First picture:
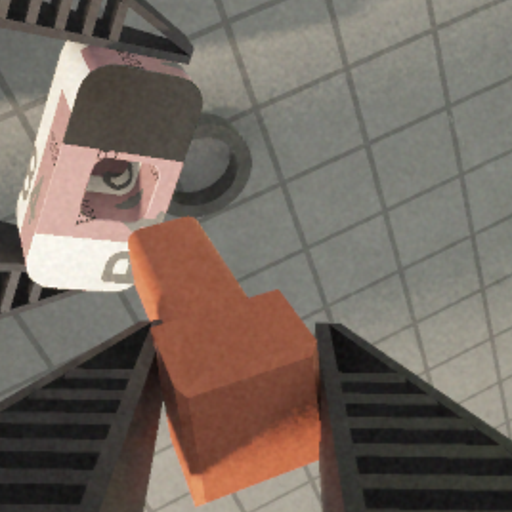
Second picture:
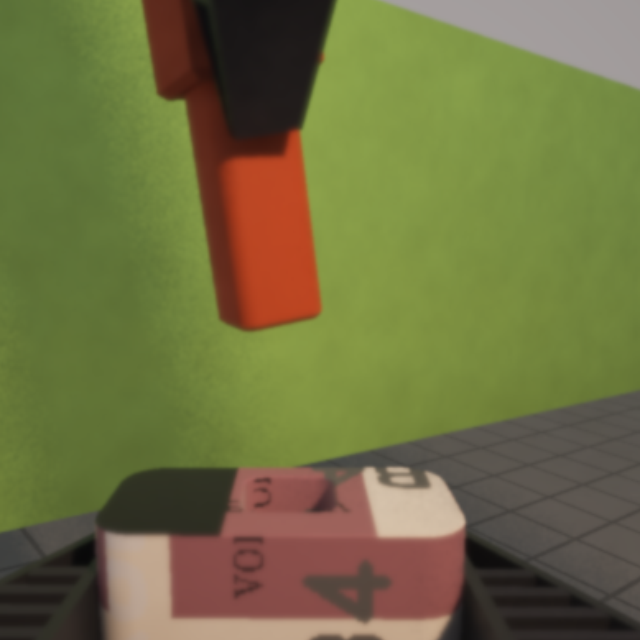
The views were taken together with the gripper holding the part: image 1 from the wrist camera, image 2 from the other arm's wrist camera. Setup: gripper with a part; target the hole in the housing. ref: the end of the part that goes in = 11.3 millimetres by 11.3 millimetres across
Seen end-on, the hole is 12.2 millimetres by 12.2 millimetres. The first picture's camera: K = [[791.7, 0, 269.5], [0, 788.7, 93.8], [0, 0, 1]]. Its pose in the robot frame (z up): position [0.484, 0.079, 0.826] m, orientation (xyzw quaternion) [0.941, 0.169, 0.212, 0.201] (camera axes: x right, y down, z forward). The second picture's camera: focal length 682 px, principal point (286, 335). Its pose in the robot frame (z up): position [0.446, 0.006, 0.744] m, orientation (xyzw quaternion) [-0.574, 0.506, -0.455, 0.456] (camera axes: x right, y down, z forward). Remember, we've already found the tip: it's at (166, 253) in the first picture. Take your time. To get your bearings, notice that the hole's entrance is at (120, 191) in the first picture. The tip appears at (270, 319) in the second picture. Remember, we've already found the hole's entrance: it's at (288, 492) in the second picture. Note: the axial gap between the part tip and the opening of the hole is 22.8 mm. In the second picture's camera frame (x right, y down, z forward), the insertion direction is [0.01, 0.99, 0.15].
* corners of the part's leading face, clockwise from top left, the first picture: (129, 233), (192, 216), (201, 272), (140, 289)
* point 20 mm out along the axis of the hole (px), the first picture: (147, 254)
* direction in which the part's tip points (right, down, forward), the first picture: [-0.35, -0.27, 0.90]
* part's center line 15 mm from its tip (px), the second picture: (253, 202)
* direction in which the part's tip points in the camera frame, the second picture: [0.13, 0.97, 0.21]
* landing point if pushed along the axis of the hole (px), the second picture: (272, 488)
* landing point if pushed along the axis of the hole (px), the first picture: (133, 181)
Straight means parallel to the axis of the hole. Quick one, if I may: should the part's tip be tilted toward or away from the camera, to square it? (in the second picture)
Toward
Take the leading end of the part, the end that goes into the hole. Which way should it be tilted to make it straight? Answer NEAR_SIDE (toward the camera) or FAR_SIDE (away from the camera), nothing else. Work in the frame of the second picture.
NEAR_SIDE
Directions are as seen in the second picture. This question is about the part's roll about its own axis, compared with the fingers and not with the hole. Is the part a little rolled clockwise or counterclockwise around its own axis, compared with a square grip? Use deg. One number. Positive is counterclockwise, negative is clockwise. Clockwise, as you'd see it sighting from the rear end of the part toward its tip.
8
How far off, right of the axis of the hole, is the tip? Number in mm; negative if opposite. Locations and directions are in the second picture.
-2.2
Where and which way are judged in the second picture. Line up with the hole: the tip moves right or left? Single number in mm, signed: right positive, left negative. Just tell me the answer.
2.2
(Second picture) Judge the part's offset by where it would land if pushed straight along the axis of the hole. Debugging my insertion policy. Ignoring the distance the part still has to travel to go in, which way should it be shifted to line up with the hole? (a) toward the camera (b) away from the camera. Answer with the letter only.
a
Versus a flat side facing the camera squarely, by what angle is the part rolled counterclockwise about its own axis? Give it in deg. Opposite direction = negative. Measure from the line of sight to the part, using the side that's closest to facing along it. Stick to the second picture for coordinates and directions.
21
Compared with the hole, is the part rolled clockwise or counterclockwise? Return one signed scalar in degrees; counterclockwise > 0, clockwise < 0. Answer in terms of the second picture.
25
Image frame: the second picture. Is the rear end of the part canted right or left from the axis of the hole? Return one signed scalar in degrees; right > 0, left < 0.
-7
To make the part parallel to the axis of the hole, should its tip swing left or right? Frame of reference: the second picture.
left
